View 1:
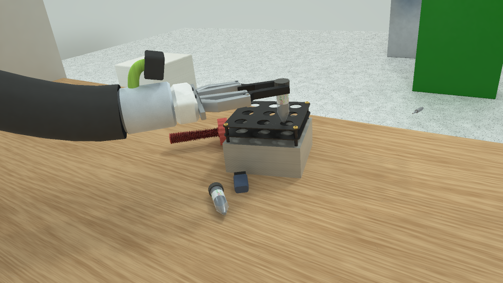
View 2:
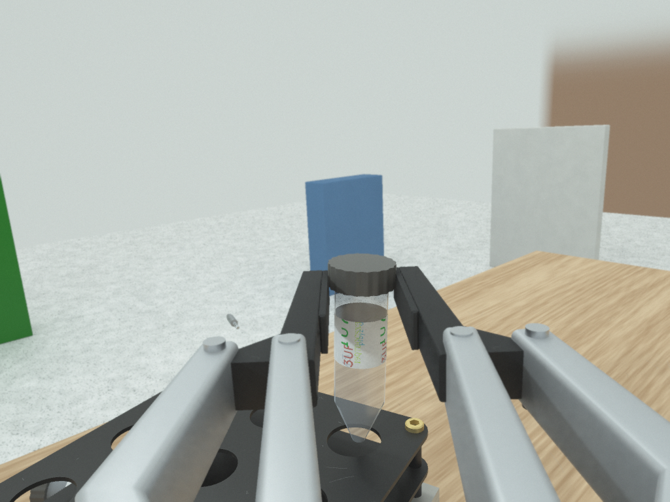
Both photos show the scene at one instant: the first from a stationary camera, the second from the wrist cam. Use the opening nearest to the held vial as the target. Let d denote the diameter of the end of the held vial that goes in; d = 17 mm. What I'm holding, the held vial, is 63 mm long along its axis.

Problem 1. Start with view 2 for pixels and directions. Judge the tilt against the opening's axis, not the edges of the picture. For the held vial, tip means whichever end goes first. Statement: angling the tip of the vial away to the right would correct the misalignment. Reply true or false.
true
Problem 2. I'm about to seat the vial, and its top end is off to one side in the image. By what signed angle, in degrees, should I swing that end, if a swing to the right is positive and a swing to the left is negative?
-3°
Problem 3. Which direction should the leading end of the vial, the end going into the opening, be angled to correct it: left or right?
right
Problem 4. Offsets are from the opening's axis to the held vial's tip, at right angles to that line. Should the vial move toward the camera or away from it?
away
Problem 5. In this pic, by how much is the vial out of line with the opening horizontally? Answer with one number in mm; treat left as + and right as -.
-2 mm
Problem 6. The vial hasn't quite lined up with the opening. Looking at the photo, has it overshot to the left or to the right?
It has overshot to the right.
